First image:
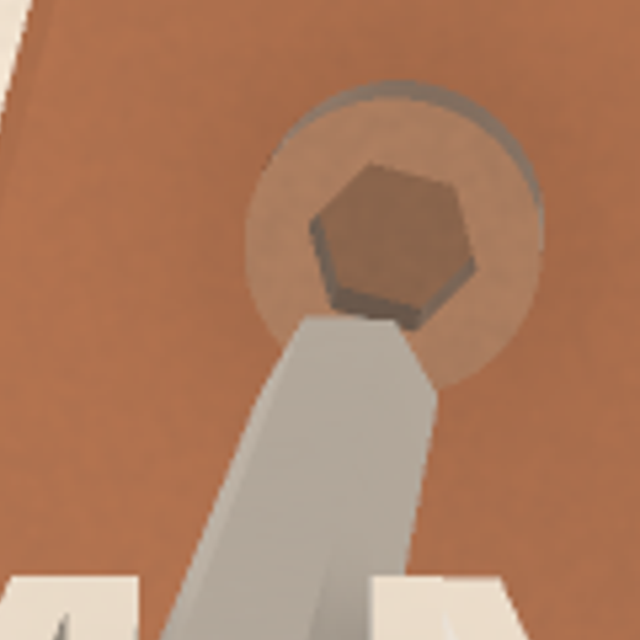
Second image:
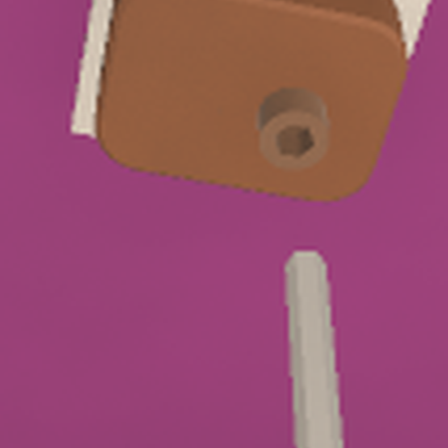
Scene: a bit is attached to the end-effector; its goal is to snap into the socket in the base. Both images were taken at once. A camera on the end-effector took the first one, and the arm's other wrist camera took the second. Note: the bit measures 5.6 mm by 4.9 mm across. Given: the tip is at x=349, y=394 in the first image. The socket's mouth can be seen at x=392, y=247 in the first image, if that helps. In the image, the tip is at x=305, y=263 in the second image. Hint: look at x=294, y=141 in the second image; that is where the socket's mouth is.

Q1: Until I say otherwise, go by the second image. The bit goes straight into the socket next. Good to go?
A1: Not yet. Turn the bit 15 degrees clockwise, as seen from its rear end. Move the bit 1 mm away from the camera. Then guide it straight in.
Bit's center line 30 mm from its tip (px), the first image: x=299, y=561
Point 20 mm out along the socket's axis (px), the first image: x=371, y=320
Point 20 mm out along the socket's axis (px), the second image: x=300, y=219
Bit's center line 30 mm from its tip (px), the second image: x=317, y=416
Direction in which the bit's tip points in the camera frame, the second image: [-0.06, -0.67, 0.74]
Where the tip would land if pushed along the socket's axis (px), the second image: x=295, y=136
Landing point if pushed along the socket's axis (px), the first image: x=385, y=271
